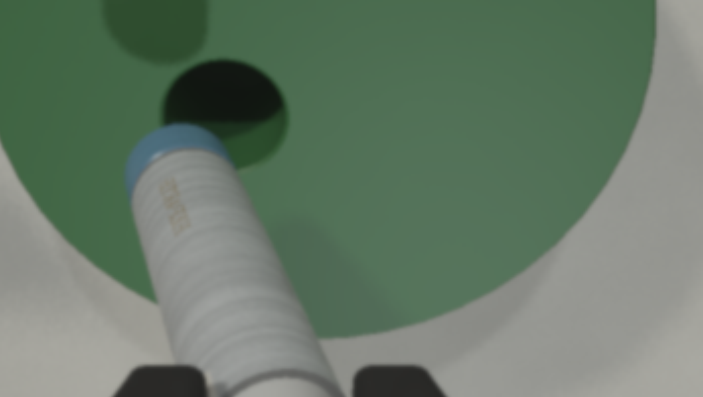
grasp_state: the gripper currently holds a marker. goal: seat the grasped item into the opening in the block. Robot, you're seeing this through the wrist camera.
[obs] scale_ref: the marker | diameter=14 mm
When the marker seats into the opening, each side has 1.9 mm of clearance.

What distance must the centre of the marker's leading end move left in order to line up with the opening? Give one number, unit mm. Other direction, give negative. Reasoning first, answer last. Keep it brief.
Leading end at (177, 171), opening at (224, 118)
Gap along the axis ≈ 18.8 mm
Pushed straight in, it lands at (186, 107)
Its miss has a component of 38.5 px left
Scale that way ≈ 6.99 px/mm
Offset = 38.5 / 6.99 = 5.5 mm
Answer: -5.5
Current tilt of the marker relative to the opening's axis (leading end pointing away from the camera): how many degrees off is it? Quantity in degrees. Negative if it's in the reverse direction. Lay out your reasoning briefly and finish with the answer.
Leading end at (177, 171)
30 mm back along its center line: (219, 283)
If it were straight, that would be at (157, 305)
The difference has a component of 24.3 px towards the camera
At about 7.52 px/mm, that's 24.3 / 7.52 = 3.2 mm
Its tail end leans asin(3.2 / 30) = 6° that way, so its leading end points away from the camera
Answer: 6
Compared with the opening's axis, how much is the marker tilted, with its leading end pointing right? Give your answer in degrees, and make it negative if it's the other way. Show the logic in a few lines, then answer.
Leading end at (177, 171)
30 mm back along its center line: (219, 283)
If it were straight, that would be at (157, 305)
The difference has a component of 58.5 px right
At about 9.2 px/mm, that's 58.5 / 9.2 = 6.4 mm
Its tail end leans asin(6.4 / 30) = 12° that way, so its leading end points left
Answer: -12
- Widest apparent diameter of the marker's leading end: 92 px
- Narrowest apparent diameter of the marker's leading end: 83 px
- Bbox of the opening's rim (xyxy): [162, 61, 285, 172]
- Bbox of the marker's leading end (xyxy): [131, 129, 222, 212]
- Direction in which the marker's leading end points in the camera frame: [-0.22, -0.46, 0.86]
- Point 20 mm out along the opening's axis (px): (218, 187)
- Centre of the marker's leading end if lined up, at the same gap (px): (218, 183)
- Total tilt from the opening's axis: 14°
